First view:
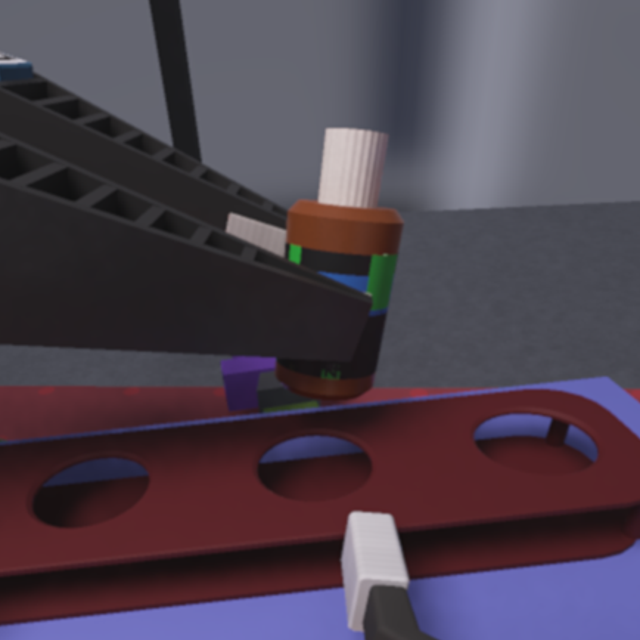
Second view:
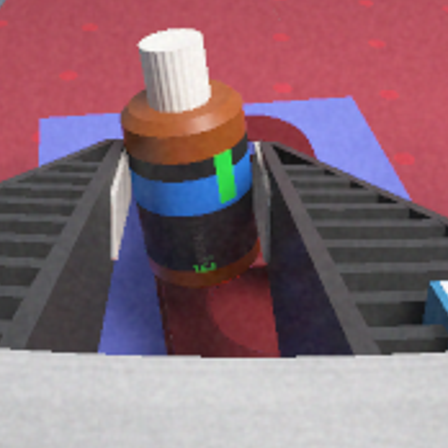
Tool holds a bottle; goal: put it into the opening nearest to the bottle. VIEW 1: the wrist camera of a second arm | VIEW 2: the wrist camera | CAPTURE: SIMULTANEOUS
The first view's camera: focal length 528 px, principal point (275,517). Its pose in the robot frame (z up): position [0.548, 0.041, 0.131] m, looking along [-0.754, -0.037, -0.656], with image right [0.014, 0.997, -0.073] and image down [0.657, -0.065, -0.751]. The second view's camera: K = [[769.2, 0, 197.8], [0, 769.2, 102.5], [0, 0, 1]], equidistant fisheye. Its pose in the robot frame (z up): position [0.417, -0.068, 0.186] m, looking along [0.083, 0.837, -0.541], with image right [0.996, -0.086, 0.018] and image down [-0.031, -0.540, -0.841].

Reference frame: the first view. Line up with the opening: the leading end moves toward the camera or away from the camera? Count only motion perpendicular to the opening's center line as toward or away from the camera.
Toward
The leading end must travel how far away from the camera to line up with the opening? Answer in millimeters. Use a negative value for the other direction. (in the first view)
-15.2
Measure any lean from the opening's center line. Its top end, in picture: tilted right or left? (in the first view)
right
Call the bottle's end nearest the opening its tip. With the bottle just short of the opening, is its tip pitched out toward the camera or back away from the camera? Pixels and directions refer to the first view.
Out toward the camera
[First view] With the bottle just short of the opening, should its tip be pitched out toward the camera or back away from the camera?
Back away from the camera
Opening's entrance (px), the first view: (314,462)
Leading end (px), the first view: (322,385)
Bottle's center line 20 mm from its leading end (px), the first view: (334,298)
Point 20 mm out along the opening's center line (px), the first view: (311,384)
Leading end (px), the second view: (205,259)
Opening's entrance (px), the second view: (272,303)
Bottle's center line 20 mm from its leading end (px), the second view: (192,179)
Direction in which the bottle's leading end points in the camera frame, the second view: [0.13, 0.90, 0.41]
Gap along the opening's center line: 11.6 mm
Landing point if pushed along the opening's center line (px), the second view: (203,295)
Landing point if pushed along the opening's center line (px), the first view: (323,427)
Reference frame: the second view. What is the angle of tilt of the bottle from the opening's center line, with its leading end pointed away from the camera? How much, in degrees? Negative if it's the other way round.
-8
